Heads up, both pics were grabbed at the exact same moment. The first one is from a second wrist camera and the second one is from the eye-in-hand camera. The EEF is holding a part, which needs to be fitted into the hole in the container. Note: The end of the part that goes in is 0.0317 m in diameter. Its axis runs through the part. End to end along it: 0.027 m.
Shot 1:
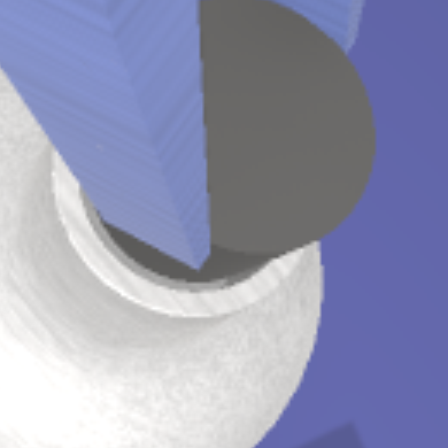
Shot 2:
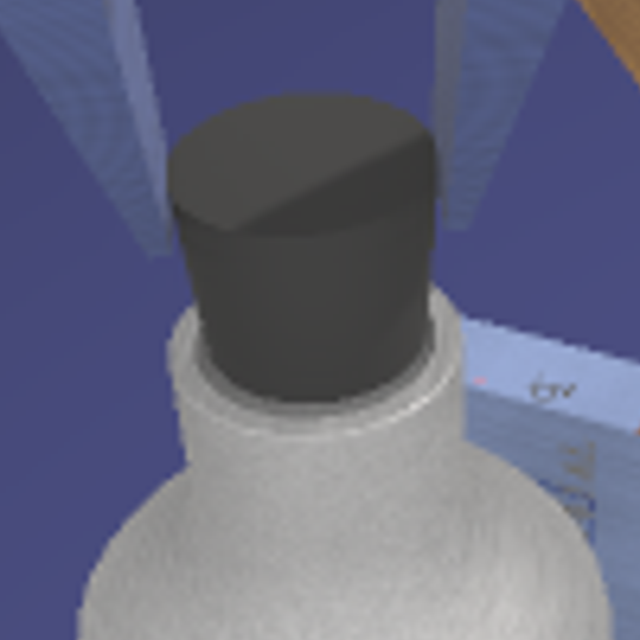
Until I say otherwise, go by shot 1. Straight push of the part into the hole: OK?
Yes. It's lined up and straight, so slide it straight in.
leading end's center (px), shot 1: [191, 181]
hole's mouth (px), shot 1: [190, 181]
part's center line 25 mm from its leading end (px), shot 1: [247, 127]
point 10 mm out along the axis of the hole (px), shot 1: [211, 161]
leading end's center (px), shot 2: [316, 330]
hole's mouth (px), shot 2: [314, 337]
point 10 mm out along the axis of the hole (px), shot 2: [309, 276]
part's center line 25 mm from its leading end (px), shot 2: [302, 171]
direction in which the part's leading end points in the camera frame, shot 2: [0.04, 0.76, 0.65]
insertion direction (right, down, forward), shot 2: [0.04, 0.76, 0.65]
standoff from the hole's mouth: 1.1 mm
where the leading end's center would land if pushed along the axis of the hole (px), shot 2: [317, 337]
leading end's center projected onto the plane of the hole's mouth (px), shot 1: [189, 183]
